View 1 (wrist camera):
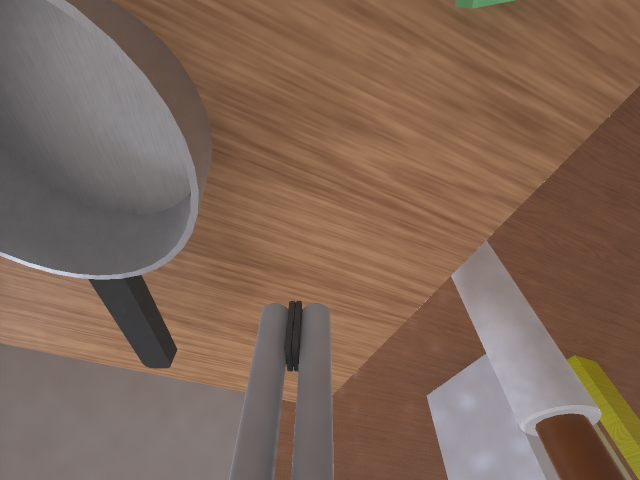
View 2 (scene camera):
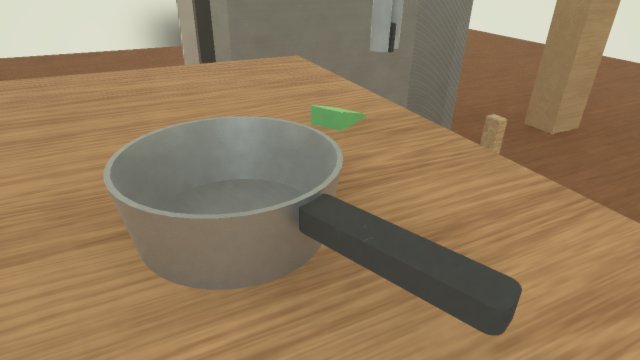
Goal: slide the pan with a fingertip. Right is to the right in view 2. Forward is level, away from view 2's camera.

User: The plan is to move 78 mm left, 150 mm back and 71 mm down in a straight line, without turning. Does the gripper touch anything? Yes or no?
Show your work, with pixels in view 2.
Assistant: Path of the gripper's tip: (384, 50) to (250, 265)
Height above the table: 105 mm to 34 mm
After 134 mm, a finger hits the pan at (304, 194).
Answer: Yes
